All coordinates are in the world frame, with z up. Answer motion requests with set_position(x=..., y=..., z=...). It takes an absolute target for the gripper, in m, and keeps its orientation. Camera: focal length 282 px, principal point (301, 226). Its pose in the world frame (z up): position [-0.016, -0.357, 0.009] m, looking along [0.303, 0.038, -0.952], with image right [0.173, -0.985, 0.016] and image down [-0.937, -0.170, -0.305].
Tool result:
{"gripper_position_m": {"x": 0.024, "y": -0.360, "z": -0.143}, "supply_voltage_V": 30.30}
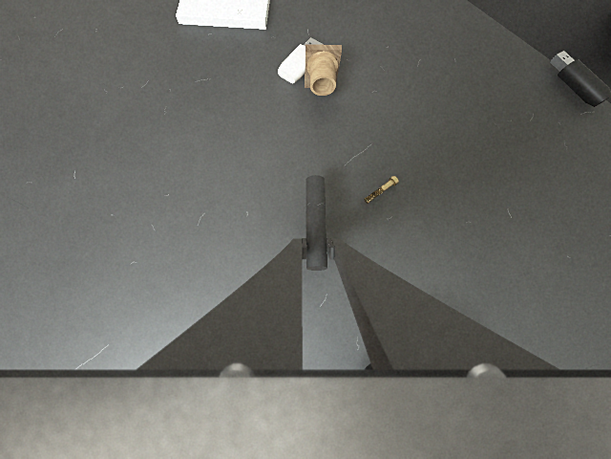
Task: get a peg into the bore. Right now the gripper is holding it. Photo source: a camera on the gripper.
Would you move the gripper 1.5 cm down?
set_position(x=0.024, y=-0.360, z=-0.158)
